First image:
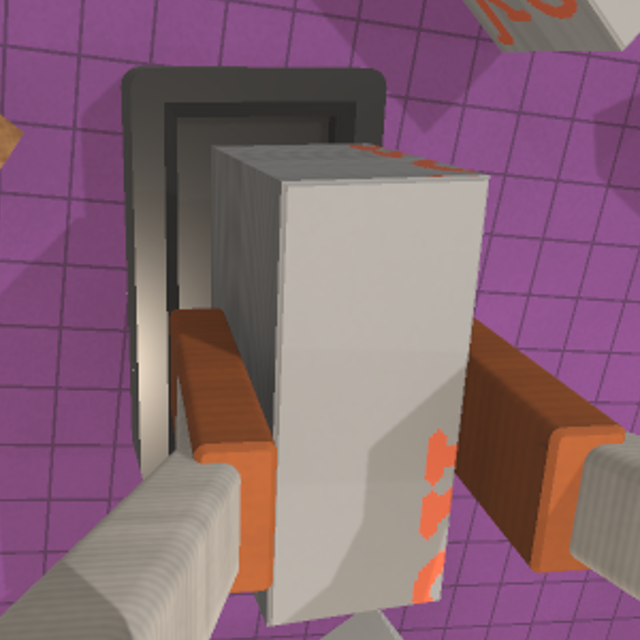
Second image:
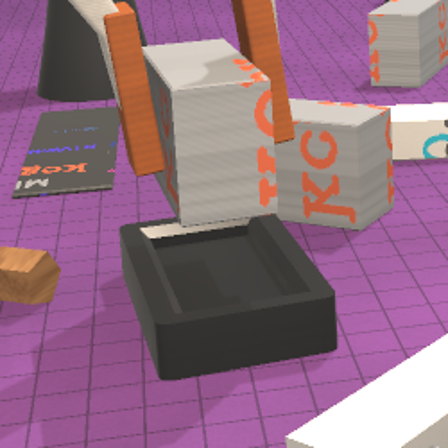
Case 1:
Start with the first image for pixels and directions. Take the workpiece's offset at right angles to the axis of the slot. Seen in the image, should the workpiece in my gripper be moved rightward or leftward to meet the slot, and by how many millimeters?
Rightward, 1.0 mm
